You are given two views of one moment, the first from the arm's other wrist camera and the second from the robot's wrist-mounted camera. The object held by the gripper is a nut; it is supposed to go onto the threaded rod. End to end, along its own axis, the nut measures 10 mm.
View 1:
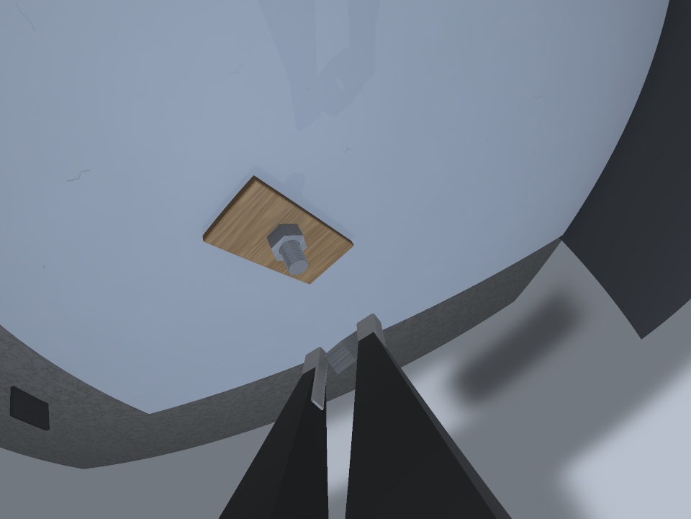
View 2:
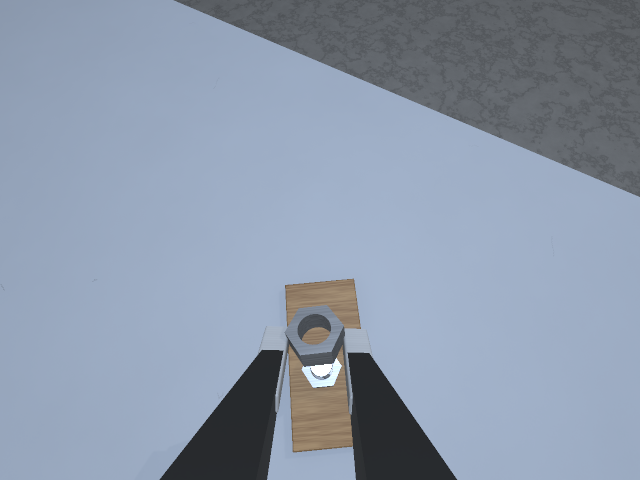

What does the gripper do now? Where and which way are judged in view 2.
Tilt the nut's back end 5.0° to the right and 17.6° toward the bottom of the picture, pivoting on its leading end. Shift the nut 4 mm toward the bottom of the picture. Then slide it straight on.
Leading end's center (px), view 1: [340, 344]
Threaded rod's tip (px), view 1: [298, 268]
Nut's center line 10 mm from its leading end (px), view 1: [353, 361]
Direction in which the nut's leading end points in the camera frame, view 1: [-0.62, -0.73, 0.30]
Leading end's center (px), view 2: [317, 341]
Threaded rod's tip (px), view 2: [321, 364]
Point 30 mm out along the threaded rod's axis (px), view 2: [319, 357]
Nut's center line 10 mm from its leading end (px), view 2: [314, 329]
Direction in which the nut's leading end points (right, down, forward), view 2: [0.11, 0.68, 0.72]
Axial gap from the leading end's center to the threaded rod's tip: 47 mm
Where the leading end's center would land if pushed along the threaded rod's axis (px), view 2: [320, 356]
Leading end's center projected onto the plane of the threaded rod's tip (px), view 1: [303, 270]
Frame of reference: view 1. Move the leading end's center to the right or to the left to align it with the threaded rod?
Left
